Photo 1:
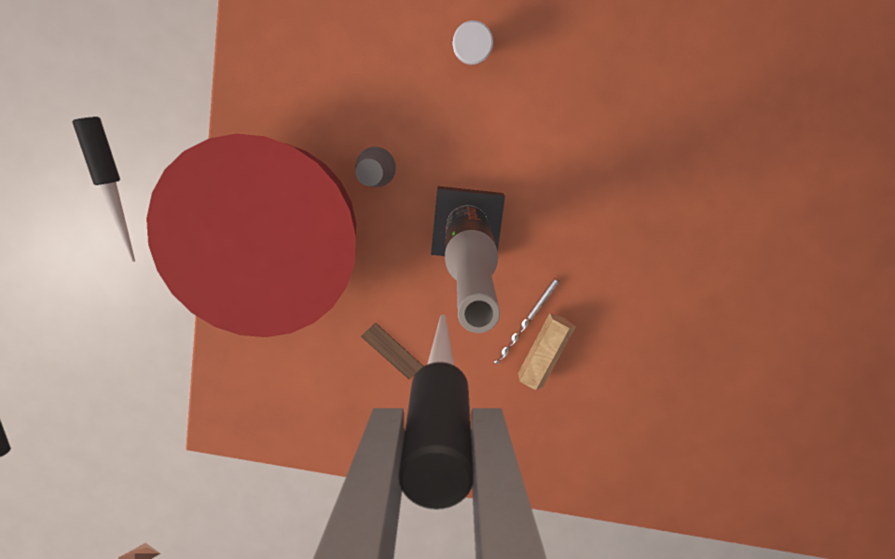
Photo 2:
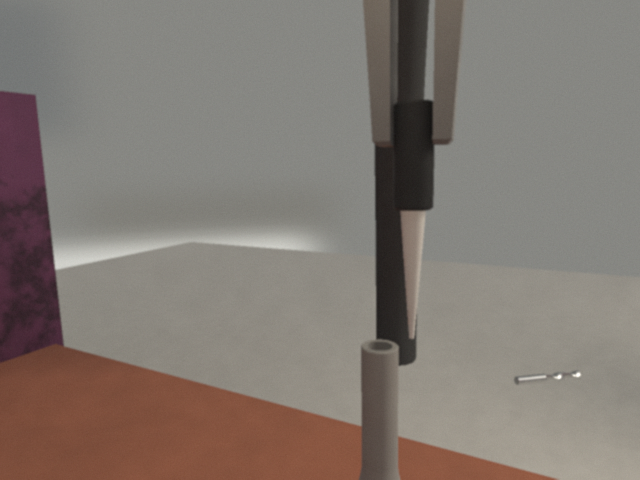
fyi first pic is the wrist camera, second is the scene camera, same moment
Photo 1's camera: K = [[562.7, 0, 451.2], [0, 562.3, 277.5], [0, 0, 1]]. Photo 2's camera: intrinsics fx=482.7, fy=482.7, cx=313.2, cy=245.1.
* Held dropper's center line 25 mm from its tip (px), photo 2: (412,277)
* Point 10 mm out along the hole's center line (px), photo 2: (379,322)
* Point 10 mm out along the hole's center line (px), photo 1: (480,324)
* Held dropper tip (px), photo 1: (442,317)
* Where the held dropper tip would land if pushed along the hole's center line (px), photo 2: (411,349)
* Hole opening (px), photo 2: (379,345)
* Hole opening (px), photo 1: (478,314)
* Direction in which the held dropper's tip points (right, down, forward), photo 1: [0.00, -0.29, 0.96]
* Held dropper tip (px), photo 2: (411,337)
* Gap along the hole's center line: 5 mm
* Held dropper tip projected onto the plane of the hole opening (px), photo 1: (443,312)

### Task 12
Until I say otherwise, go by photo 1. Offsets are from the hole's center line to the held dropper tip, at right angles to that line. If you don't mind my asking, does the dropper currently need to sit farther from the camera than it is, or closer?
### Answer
farther
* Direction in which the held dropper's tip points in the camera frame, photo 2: [0.02, 0.99, 0.16]
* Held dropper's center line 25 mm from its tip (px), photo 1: (441,345)

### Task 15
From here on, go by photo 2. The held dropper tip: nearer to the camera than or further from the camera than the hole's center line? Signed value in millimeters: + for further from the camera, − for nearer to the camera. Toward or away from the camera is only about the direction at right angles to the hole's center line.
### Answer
-3
